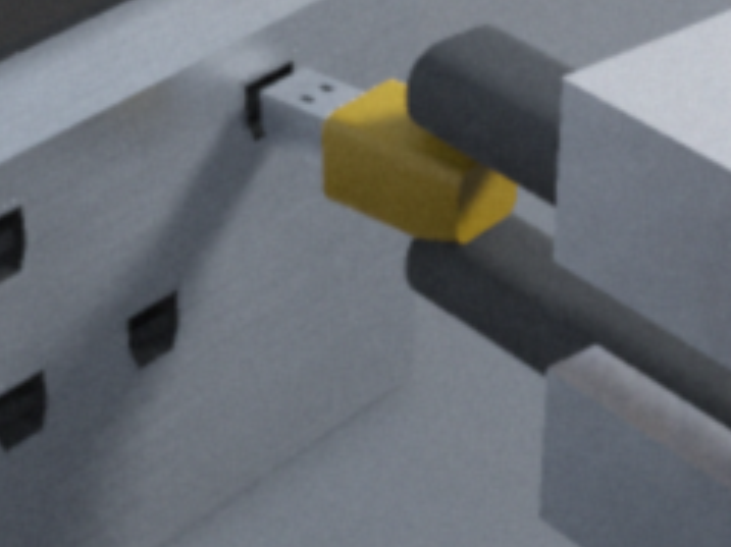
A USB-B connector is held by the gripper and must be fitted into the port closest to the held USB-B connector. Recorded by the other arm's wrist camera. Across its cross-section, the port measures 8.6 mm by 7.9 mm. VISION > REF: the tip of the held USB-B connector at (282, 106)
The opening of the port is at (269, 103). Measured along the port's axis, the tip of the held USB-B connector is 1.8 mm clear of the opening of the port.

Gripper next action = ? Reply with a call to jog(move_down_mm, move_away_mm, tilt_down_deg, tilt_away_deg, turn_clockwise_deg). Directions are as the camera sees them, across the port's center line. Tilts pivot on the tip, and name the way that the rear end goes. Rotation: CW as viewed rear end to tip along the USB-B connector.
jog(0.2, -0.2, 0, 0, 0)
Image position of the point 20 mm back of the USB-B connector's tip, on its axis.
(409, 160)
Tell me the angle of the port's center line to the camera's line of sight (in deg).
53
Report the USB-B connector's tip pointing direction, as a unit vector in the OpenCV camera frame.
[-0.78, -0.45, 0.45]
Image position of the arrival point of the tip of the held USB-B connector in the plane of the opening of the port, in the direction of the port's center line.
(271, 102)
